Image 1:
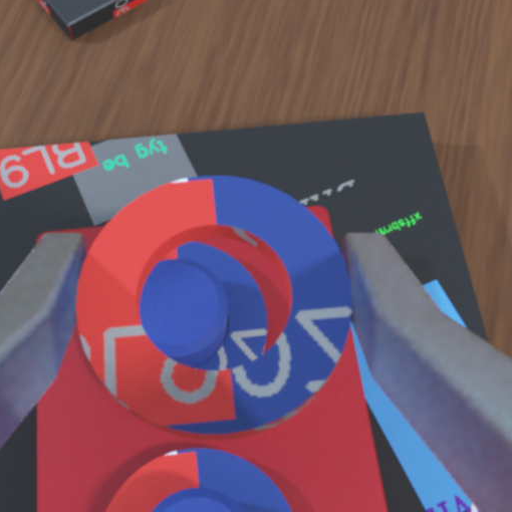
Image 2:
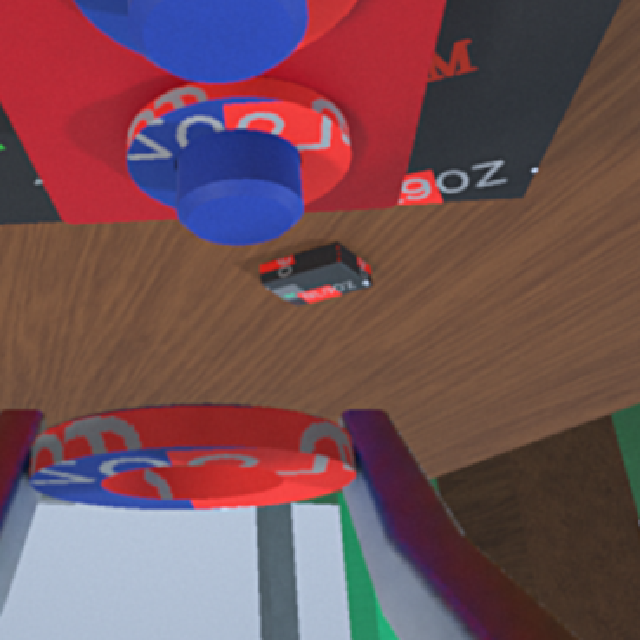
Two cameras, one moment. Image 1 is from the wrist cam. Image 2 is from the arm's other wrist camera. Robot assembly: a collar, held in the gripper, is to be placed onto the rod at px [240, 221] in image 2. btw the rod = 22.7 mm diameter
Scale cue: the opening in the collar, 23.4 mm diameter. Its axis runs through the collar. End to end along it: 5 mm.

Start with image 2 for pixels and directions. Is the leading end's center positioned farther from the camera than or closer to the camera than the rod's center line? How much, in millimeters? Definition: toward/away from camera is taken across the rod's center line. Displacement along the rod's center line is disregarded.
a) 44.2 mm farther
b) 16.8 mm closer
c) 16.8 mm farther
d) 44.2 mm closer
b
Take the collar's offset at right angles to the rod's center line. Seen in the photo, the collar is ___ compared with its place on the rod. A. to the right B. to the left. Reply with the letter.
B
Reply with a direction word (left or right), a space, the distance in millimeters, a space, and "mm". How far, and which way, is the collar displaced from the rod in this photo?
left 7.9 mm
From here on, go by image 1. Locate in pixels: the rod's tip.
(175, 303)
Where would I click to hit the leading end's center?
(214, 305)
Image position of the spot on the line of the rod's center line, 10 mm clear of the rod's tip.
(172, 285)
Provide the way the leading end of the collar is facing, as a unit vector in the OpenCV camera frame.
[0.01, 0.45, 0.89]
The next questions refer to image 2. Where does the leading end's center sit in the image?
(192, 446)
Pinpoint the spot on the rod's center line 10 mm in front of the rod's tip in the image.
(241, 273)
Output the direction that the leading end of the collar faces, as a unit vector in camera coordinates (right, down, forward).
[-0.02, -0.85, 0.53]
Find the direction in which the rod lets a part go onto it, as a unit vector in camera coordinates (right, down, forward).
[0.00, -0.85, 0.52]
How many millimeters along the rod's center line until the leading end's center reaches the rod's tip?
42.3 mm
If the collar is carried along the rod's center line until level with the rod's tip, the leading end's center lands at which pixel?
(192, 172)
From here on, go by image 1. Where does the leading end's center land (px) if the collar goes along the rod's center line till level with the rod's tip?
(214, 378)
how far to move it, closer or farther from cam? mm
farther, 17.1 mm
